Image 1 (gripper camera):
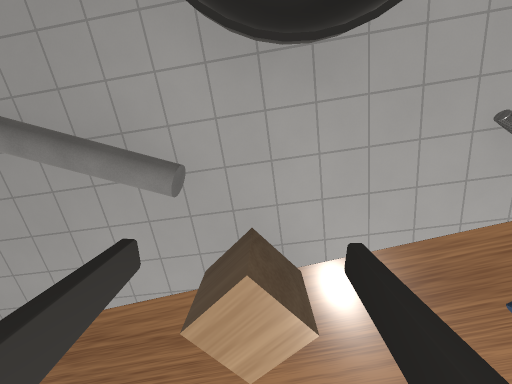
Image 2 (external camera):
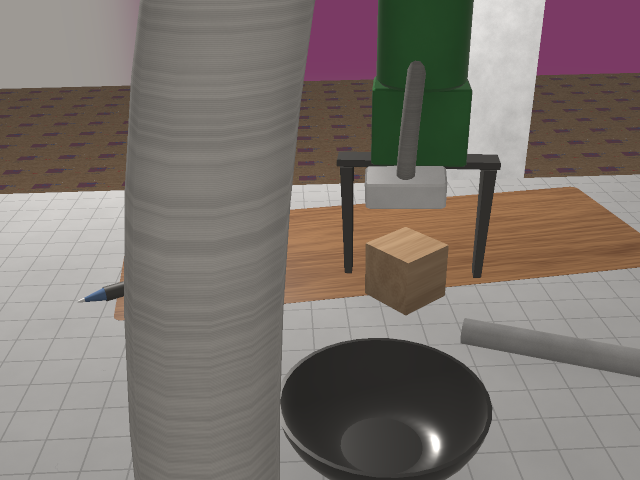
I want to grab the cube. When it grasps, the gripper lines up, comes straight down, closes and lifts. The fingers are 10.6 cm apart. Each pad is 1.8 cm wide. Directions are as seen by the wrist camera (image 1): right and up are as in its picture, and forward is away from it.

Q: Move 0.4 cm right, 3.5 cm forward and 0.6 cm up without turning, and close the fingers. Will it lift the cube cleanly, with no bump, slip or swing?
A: No
